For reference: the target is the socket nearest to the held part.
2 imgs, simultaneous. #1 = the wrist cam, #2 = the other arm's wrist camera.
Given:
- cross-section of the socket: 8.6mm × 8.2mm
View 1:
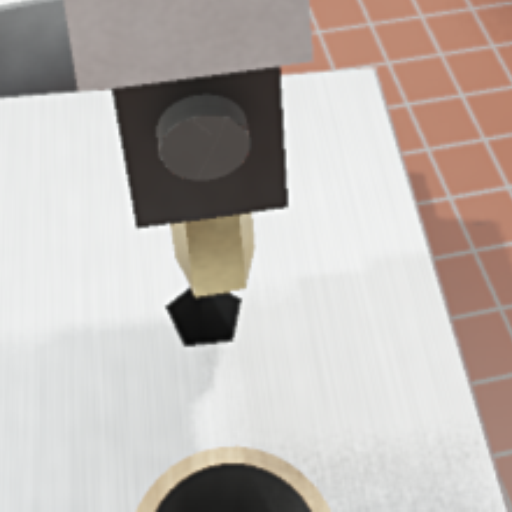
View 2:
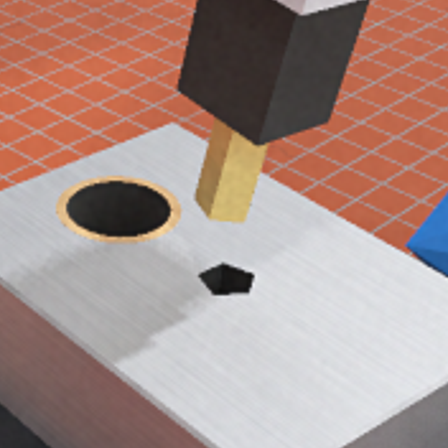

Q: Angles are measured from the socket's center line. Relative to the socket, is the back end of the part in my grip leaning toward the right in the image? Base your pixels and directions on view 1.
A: No
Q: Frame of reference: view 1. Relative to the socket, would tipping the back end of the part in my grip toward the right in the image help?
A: Yes
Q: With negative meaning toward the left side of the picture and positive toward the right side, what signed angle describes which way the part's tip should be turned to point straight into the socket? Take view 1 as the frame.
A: -5°
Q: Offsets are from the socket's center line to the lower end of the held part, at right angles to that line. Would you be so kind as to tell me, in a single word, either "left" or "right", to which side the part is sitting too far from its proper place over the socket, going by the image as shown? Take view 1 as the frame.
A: right
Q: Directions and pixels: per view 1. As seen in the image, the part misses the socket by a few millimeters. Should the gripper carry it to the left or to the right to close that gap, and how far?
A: To the left, 1.2 mm
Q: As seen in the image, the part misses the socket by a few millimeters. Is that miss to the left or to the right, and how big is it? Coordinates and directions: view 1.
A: To the right, 1.2 mm
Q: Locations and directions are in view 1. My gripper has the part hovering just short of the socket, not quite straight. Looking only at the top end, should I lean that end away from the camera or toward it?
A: Toward the camera.
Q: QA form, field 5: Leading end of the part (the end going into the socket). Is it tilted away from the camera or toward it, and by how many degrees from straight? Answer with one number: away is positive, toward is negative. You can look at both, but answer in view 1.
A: -5°
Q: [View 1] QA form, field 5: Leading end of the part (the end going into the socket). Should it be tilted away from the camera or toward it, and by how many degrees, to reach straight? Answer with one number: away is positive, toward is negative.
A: 5°
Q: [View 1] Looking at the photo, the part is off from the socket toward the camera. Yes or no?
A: Yes
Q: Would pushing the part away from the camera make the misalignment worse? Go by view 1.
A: No
